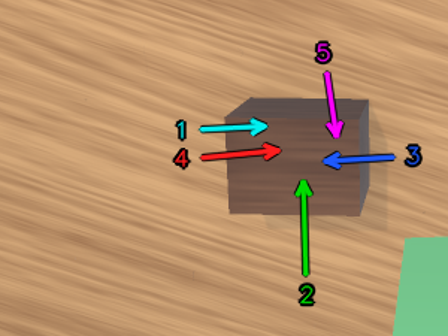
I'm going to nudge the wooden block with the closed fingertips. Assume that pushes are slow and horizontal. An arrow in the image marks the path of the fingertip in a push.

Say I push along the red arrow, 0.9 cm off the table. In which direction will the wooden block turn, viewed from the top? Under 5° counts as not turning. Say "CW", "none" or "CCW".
none
